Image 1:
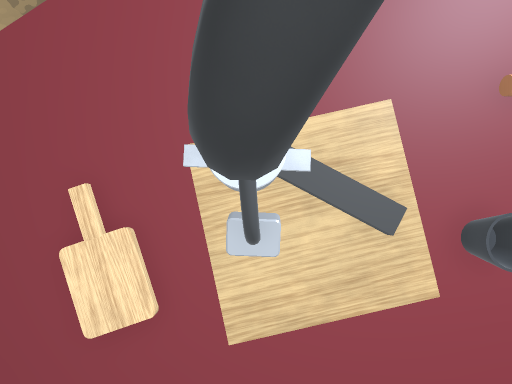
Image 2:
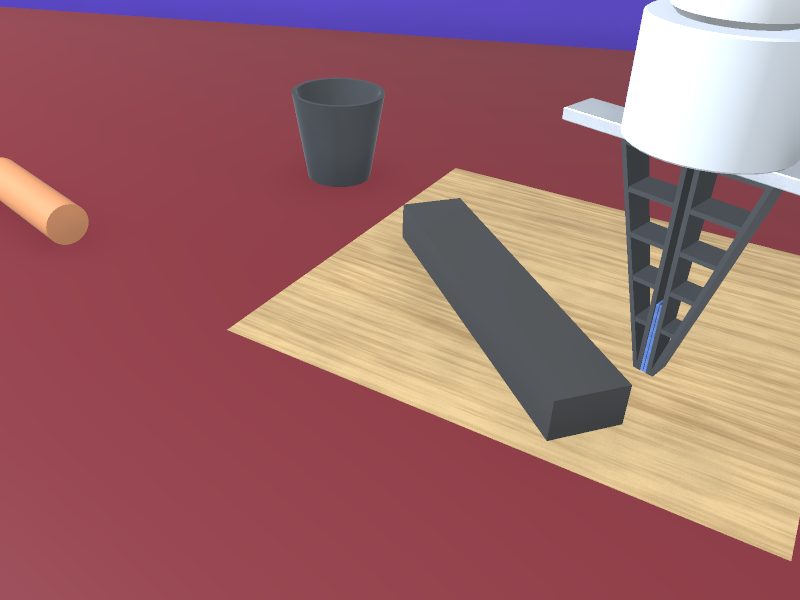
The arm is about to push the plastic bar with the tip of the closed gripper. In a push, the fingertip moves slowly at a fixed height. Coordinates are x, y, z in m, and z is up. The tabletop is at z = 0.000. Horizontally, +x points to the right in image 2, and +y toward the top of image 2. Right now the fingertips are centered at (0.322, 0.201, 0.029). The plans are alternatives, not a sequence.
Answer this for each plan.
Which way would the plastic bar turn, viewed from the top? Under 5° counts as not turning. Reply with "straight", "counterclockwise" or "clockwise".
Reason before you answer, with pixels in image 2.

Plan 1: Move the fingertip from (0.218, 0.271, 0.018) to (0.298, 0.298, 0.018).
Center of mass: (495, 296)
Path: (434, 304) to (563, 283)
Looking along the push, its line passes 0.005 m right of the center of mass.
Pushing on the right turns it counterclockwise.
Answer: counterclockwise

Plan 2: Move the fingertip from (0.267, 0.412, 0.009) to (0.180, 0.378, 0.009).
Center of mass: (495, 296)
Path: (492, 213) to (374, 231)
Looking along the push, its line passes 0.111 m right of the center of mass.
Pushing on the right turns it counterclockwise.
Answer: counterclockwise

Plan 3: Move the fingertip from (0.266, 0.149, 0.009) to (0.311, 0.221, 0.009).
Center of mass: (495, 296)
Path: (548, 467) to (610, 372)
Looking along the push, its line passes 0.083 m right of the center of mass.
Pushing on the right turns it counterclockwise.
Answer: counterclockwise

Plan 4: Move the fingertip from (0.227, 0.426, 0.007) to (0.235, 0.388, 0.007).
Center of mass: (495, 296)
Path: (437, 205) to (451, 228)
The line of the push goes through the center of mass.
That leaves almost no lever to turn it.
Answer: straight

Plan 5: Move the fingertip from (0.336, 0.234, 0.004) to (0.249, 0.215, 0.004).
Center of mass: (495, 296)
Path: (647, 366) to (496, 383)
Looking along the push, its line passes 0.070 m left of the center of mass.
Pushing on the left turns it clockwise.
Answer: clockwise
